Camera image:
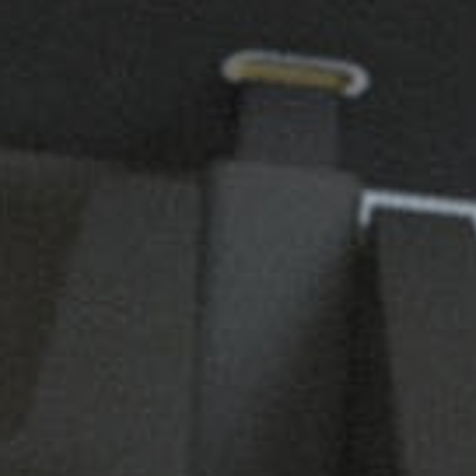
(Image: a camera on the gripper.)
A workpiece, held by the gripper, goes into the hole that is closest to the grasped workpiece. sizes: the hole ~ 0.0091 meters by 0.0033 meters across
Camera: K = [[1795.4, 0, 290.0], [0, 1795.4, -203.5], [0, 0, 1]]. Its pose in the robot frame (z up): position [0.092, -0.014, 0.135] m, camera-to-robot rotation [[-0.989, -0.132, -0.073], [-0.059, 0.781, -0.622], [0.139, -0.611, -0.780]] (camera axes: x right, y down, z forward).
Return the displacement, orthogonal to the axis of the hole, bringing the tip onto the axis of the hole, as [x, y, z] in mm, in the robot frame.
[-0.3, 0.0, -0.7]
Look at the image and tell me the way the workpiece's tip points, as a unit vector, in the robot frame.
[-0.01, -0.99, 0.14]
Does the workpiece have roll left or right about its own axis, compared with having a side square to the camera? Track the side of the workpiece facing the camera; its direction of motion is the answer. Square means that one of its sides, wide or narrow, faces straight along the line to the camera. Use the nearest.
right
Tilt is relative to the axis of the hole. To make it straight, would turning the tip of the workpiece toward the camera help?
No
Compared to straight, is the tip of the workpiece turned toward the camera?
Yes
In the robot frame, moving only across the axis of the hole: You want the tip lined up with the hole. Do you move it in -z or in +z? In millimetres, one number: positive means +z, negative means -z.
-0.7
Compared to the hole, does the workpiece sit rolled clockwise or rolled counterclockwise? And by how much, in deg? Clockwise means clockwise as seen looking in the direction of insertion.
0°
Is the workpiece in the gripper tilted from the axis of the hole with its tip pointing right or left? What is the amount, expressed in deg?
right, 1°
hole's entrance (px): (294,74)
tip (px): (290,86)
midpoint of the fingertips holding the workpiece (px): (270,279)
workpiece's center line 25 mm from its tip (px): (258,445)
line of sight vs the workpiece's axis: 69°
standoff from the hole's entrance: 1.5 mm
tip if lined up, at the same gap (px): (293,91)
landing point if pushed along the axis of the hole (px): (291,68)
